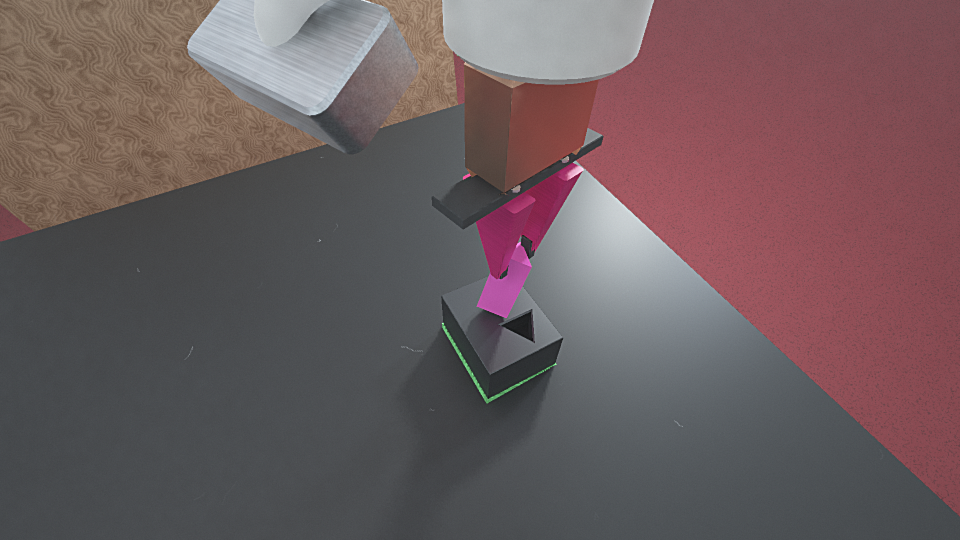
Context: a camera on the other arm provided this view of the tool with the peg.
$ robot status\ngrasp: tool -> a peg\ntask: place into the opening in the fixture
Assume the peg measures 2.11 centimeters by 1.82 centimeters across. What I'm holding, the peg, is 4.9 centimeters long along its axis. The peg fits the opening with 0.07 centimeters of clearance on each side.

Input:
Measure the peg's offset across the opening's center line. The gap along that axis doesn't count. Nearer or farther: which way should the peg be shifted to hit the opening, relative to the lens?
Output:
Nearer
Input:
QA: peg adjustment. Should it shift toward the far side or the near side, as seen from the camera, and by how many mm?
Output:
Near side, 10 mm
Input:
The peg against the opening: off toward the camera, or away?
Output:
away
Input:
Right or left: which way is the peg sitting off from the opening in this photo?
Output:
left
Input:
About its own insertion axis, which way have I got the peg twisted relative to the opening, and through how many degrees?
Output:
Counterclockwise, through 14.3 degrees.
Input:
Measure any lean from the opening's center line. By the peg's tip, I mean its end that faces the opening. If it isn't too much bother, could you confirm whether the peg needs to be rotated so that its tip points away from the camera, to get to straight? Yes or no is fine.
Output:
Yes
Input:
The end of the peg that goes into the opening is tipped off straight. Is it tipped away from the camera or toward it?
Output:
toward
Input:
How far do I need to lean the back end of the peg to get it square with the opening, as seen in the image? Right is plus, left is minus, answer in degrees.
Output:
-12.8°
